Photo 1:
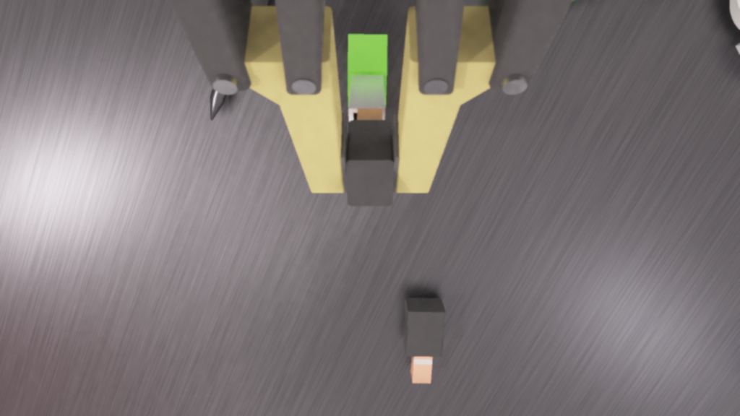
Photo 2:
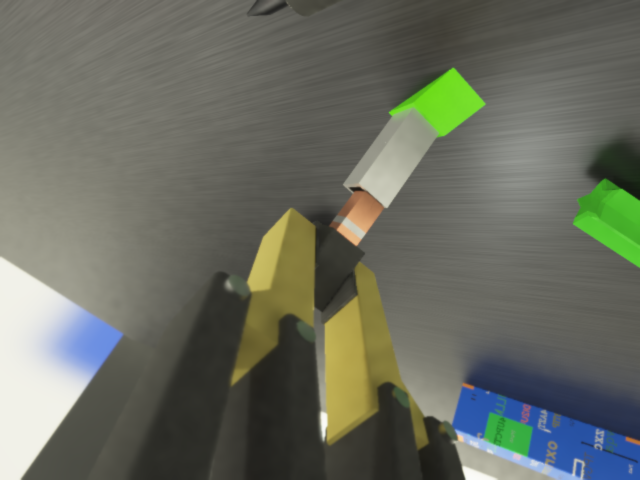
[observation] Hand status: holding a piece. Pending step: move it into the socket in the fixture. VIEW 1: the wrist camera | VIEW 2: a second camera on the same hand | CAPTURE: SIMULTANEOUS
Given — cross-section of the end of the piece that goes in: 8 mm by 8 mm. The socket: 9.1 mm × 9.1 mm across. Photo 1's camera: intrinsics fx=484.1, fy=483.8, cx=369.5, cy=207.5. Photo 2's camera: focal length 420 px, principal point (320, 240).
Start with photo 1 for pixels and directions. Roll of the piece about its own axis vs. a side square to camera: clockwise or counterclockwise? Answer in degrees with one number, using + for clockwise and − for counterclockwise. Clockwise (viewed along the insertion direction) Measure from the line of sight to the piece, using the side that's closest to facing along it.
0
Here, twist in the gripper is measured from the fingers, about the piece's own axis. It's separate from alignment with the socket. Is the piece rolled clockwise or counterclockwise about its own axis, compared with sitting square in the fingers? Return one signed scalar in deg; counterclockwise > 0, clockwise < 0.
0
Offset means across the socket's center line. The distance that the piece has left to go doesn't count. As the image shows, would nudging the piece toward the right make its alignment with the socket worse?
Yes
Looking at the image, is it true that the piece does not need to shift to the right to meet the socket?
Yes
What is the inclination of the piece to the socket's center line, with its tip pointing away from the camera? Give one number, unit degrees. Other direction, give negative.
-3
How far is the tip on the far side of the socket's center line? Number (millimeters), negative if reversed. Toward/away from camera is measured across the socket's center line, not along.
-3
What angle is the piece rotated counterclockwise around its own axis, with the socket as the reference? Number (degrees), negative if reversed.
1
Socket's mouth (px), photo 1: (366, 125)
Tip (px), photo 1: (369, 118)
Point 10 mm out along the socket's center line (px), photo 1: (366, 139)
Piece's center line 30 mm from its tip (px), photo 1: (370, 171)
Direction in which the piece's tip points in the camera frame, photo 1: [0.00, -0.64, 0.77]
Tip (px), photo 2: (369, 198)
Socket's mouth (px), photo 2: (364, 196)
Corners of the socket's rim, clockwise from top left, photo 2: (347, 187), (360, 186), (381, 205), (367, 204)
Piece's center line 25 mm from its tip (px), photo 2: (321, 264)
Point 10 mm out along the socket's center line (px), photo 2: (345, 221)
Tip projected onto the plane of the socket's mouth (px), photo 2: (370, 197)
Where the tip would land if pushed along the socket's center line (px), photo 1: (369, 117)
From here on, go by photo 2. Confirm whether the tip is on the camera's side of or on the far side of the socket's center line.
Camera's side
